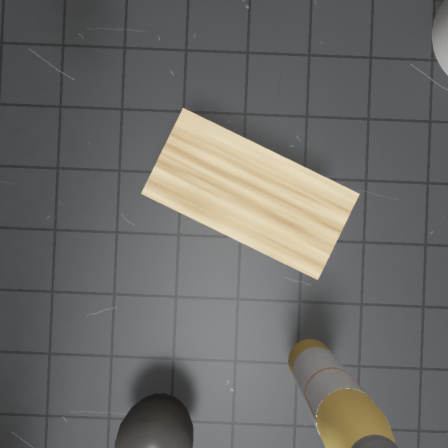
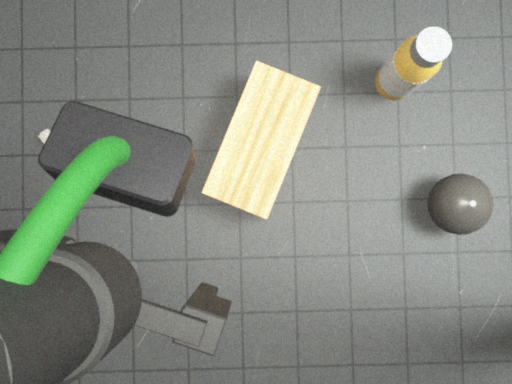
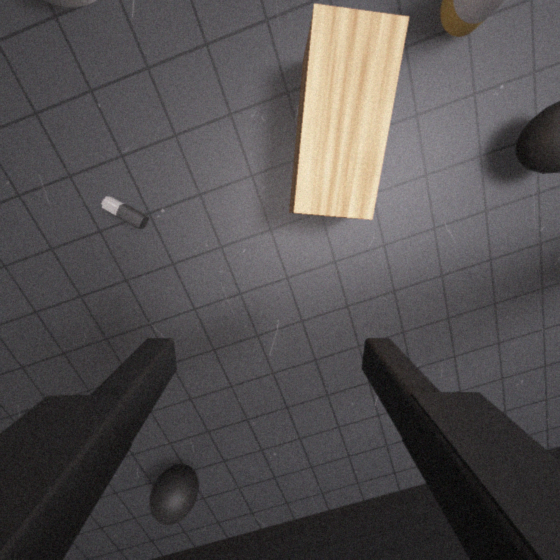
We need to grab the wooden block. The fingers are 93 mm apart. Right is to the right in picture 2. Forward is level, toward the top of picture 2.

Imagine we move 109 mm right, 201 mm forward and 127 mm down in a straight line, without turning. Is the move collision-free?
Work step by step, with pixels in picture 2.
Path of the gripper's tip: (134, 272) to (279, 50)
Height above the table: 143 mm to 16 mm
After 176 mm, a finger hits the wooden block at (291, 133).
Answer: No
